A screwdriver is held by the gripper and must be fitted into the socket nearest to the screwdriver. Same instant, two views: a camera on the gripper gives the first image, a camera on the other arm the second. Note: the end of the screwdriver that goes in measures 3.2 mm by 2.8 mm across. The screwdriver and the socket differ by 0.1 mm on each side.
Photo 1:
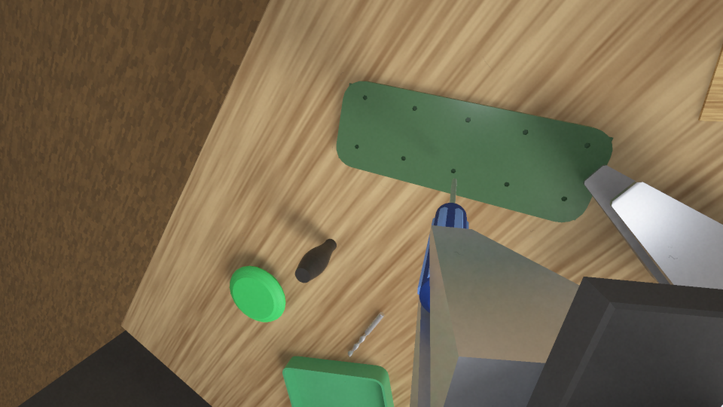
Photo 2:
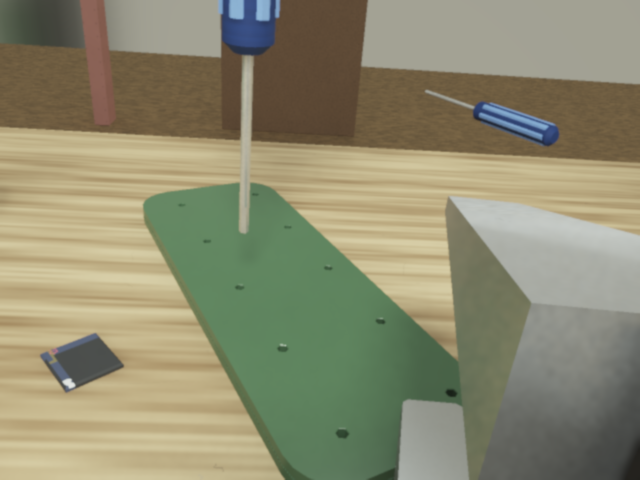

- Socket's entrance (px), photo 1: x=453, y=170
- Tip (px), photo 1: x=454, y=180
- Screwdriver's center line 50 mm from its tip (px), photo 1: x=451, y=208
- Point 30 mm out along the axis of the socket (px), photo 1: x=449, y=182
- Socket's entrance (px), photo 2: x=239, y=287
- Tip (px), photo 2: x=243, y=231
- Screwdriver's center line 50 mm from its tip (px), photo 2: x=247, y=83
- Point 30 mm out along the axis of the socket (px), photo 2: x=240, y=211
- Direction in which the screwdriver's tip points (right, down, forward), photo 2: [-0.09, 0.86, 0.51]
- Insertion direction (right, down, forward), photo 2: [-0.07, 0.88, 0.47]
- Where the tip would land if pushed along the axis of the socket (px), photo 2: x=243, y=290
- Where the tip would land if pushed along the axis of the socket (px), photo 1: x=457, y=171
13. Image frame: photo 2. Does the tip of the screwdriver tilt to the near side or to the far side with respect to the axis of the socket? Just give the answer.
Far side
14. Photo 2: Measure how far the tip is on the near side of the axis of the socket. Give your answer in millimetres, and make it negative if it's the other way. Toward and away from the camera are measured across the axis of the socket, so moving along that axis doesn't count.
2.3
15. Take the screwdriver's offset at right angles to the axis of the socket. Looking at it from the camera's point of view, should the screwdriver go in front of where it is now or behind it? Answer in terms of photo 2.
behind
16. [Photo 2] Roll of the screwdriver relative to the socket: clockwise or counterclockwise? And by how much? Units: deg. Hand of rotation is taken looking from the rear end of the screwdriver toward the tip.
Hard to tell from this view: probably between 17° clockwise and 30° counterclockwise. A closer look or another angle would help.
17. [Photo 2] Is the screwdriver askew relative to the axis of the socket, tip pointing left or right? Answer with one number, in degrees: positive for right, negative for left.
-1
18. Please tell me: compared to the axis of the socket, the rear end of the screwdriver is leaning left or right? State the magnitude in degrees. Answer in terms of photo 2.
Right, 1°
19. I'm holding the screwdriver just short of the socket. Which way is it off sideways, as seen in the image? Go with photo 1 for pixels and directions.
Right.
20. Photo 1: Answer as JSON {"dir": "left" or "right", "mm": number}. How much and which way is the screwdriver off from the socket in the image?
{"dir": "right", "mm": 2.6}
